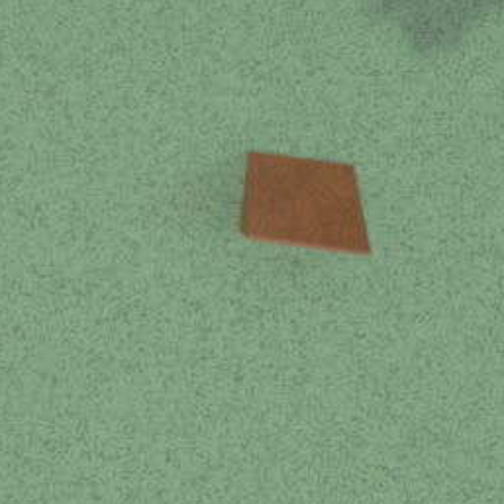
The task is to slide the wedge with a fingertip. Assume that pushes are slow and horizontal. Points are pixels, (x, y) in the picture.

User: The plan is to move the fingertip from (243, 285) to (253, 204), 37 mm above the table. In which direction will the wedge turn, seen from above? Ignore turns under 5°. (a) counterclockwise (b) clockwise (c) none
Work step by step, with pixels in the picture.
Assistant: In the picture, it goes mostly up.
The center of mass is at (300, 211). Projected to the push's height, it's at (309, 213).
The push's line passes left of the center of mass.
Pushing up, left of the center of mass, turns it clockwise.
Answer: b
